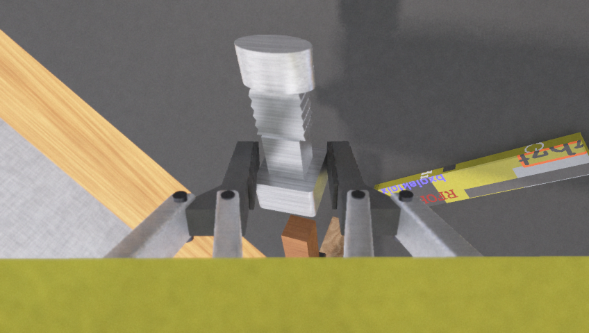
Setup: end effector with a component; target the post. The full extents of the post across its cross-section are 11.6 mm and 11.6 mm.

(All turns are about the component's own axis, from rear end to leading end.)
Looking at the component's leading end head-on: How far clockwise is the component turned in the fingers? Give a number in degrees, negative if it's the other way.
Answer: -17
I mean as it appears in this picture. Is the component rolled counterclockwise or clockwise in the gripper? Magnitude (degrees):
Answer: 17° clockwise
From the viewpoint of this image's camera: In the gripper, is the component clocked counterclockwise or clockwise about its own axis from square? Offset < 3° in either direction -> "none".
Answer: Clockwise
